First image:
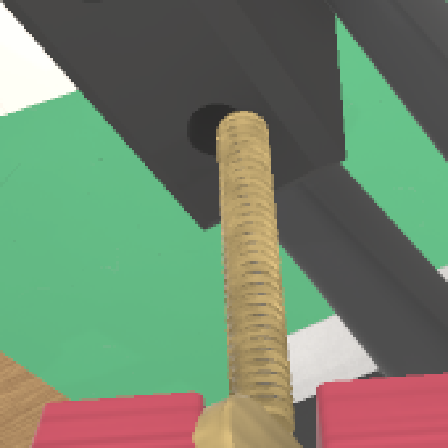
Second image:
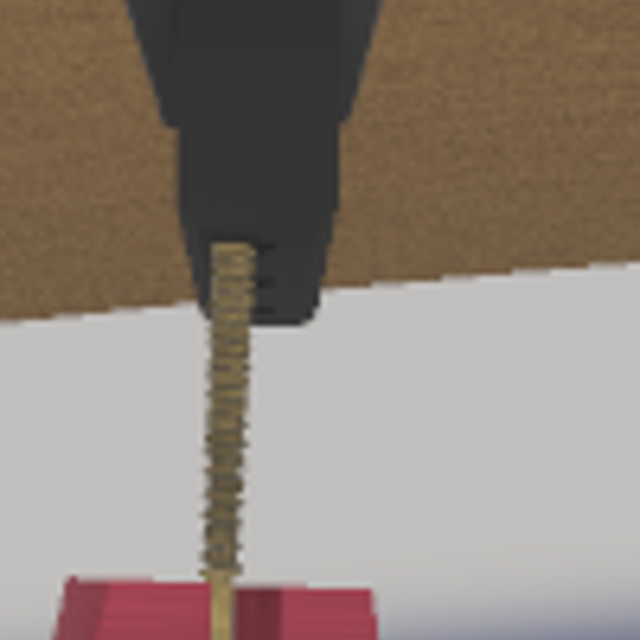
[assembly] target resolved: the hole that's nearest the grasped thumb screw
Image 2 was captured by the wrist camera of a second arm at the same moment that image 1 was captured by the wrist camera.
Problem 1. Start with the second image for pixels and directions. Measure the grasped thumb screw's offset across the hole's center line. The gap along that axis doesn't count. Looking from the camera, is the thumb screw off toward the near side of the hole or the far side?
Near side

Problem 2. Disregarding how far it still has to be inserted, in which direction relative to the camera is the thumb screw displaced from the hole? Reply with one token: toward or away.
toward

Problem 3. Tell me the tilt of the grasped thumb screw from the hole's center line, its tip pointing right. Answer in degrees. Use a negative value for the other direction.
3

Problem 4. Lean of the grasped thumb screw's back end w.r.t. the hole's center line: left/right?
Left
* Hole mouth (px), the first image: (217, 130)
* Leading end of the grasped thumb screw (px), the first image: (242, 131)
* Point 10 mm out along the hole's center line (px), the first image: (216, 222)
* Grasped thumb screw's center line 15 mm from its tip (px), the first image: (252, 271)
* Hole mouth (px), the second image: (251, 247)
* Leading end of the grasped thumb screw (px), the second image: (233, 247)
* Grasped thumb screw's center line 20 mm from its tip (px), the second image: (224, 474)
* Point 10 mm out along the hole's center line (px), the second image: (252, 358)
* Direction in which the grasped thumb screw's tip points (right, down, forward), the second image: [0.04, -0.99, 0.10]
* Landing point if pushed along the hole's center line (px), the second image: (233, 244)
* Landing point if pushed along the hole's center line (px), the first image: (242, 129)

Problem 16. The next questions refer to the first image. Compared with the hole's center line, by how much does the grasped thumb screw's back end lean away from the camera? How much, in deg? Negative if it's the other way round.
-1
